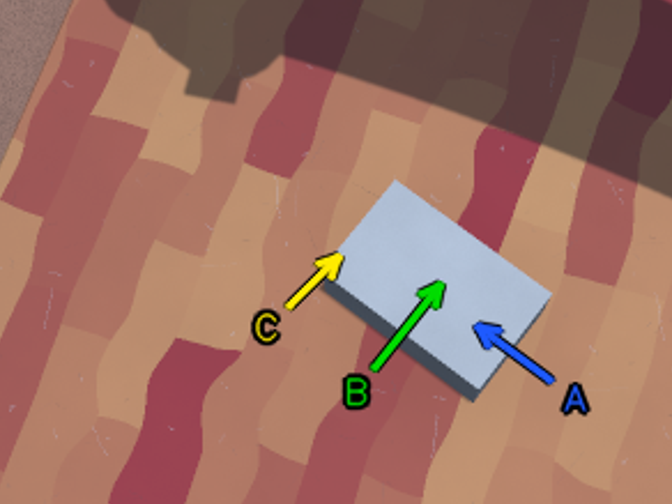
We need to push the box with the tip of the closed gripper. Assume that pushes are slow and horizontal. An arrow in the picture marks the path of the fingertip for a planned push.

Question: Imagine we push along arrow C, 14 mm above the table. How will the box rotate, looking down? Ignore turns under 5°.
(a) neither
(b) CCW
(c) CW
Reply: c
